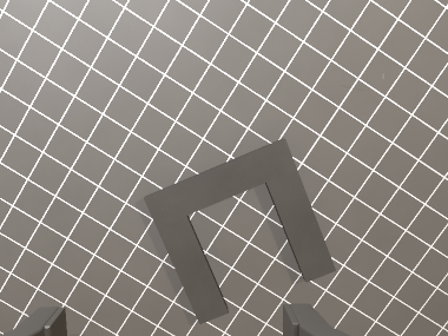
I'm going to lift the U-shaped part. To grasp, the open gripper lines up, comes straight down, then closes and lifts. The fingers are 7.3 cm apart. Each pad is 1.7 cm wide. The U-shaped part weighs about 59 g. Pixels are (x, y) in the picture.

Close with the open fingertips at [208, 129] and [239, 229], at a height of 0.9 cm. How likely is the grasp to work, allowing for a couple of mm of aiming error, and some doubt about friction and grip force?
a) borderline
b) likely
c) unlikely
a
